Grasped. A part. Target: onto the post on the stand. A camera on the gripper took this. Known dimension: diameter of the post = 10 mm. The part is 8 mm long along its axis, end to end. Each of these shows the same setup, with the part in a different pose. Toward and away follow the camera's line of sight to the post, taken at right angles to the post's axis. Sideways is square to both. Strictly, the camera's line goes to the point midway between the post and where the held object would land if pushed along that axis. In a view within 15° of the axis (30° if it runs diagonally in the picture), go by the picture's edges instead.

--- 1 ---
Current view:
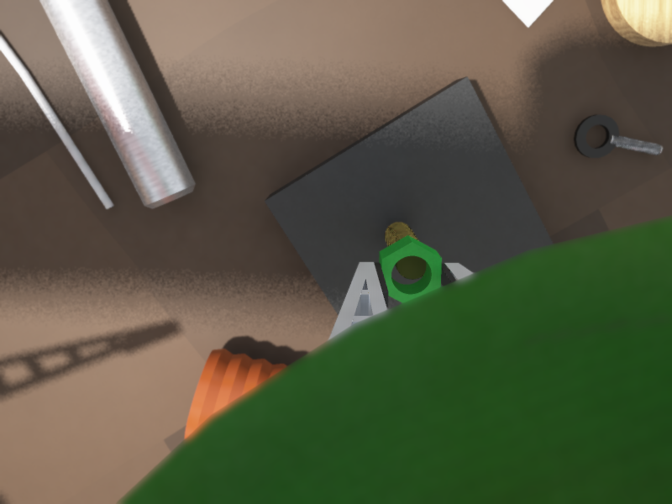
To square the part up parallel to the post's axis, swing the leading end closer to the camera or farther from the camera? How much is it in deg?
0°

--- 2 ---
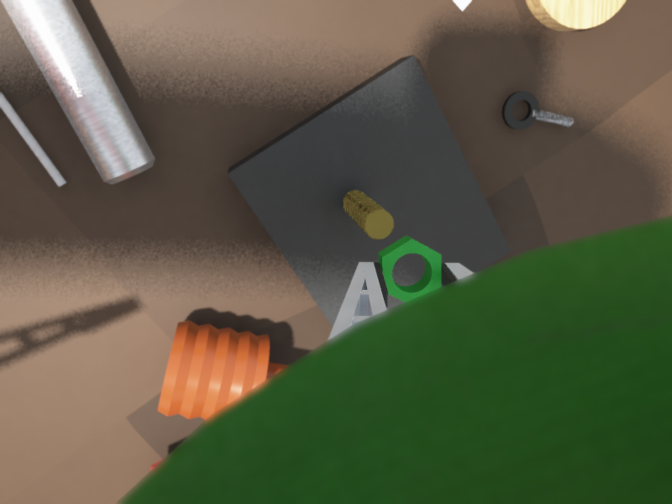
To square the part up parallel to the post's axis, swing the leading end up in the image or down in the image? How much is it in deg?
8° up
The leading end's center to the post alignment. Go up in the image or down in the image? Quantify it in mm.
7.9 mm up

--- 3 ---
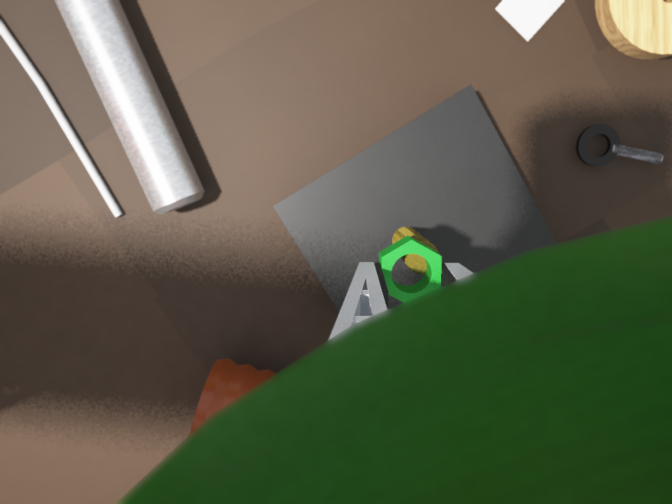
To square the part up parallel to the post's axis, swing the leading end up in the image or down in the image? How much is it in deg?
1° down
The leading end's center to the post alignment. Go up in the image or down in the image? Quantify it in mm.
2.5 mm up

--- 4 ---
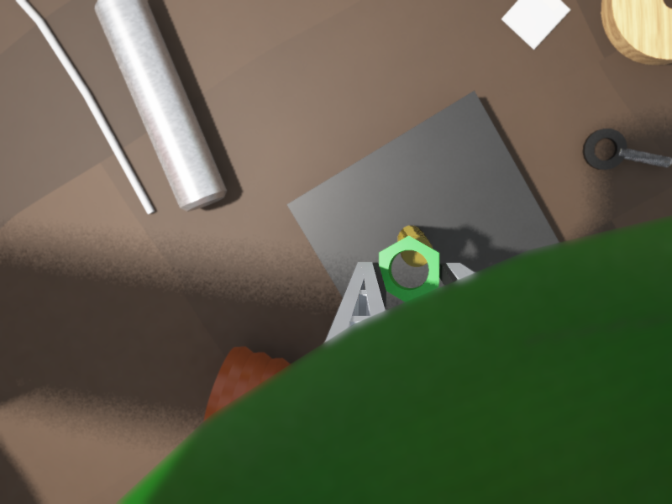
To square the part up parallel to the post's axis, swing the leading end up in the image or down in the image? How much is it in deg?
8° up
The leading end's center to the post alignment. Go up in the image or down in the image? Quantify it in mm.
3.6 mm up

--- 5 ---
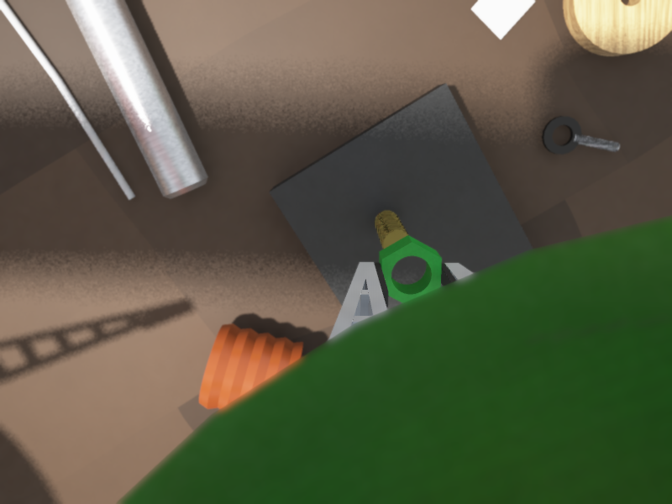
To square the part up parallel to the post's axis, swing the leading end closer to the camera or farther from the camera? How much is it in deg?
0°
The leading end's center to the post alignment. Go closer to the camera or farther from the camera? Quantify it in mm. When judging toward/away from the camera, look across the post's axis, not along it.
0.0 mm

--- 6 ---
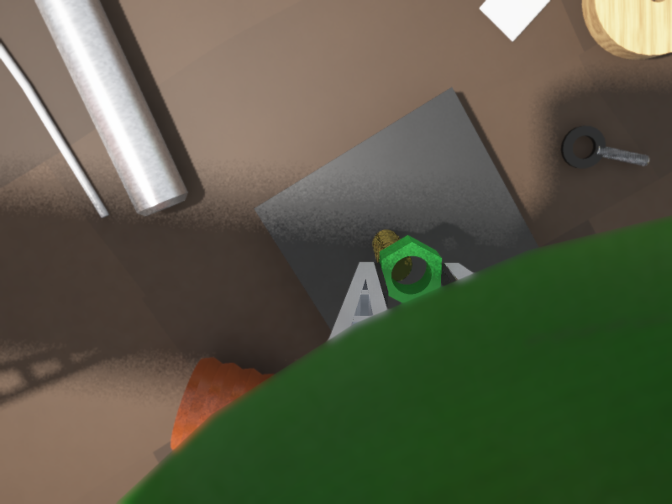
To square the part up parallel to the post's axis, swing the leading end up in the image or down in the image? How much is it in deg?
4° down
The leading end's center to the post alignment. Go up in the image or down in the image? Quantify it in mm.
0.0 mm

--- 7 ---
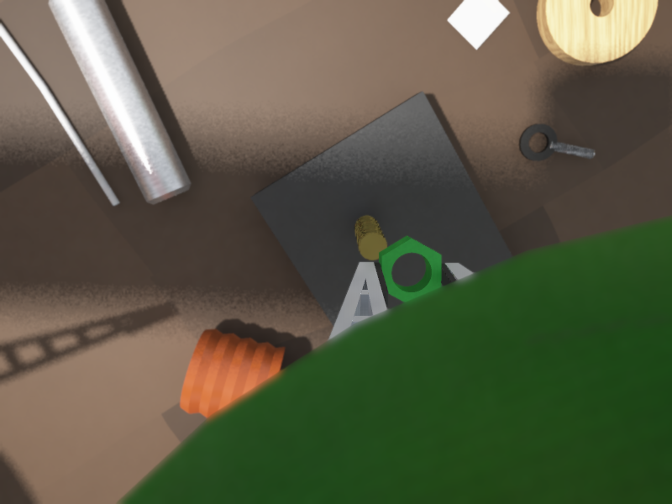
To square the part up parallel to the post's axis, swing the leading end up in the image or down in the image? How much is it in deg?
6° up
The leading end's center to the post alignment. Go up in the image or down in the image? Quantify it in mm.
0.3 mm down

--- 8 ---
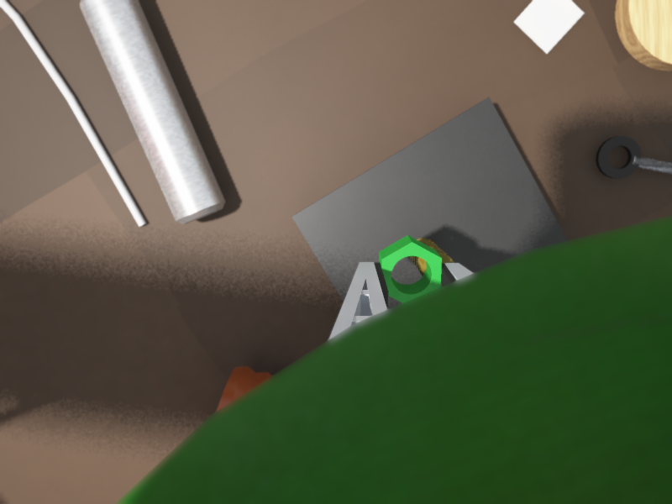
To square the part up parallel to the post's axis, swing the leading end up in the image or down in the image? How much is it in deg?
6° down
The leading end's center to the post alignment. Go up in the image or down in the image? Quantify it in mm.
1.2 mm down
